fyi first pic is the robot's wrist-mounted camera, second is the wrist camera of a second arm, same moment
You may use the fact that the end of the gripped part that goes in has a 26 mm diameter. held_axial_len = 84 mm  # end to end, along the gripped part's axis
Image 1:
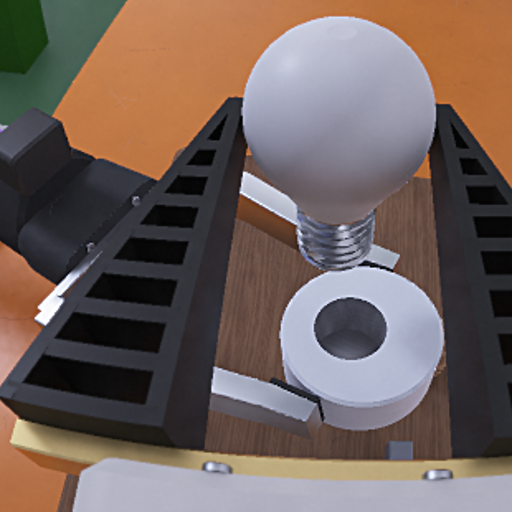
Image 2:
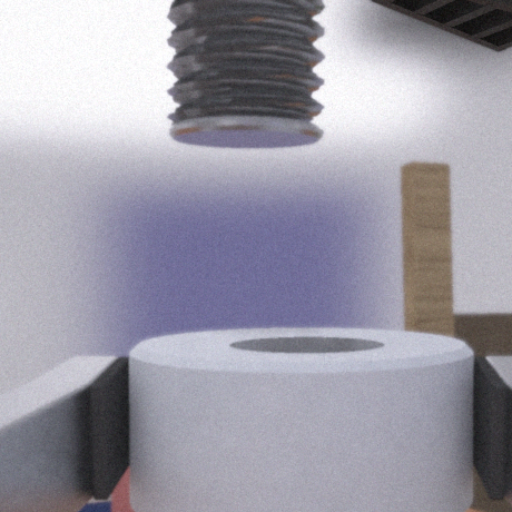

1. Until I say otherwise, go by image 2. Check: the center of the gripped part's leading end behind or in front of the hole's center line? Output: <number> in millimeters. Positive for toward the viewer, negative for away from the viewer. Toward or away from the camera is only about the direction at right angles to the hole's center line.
12

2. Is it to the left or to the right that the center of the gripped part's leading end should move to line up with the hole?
Right

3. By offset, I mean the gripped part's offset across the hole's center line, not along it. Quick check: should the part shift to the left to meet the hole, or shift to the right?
It should shift to the right.
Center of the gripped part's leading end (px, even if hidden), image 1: (334, 243)
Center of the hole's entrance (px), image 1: (350, 327)
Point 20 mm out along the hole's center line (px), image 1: (352, 300)
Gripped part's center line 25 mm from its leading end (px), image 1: (336, 194)
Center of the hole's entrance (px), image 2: (307, 344)
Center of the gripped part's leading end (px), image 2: (246, 140)
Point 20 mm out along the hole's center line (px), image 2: (307, 231)
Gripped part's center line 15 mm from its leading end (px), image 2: (246, 47)
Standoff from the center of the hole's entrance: 35 mm
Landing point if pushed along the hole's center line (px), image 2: (246, 352)
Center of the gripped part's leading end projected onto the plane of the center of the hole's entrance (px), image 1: (333, 296)
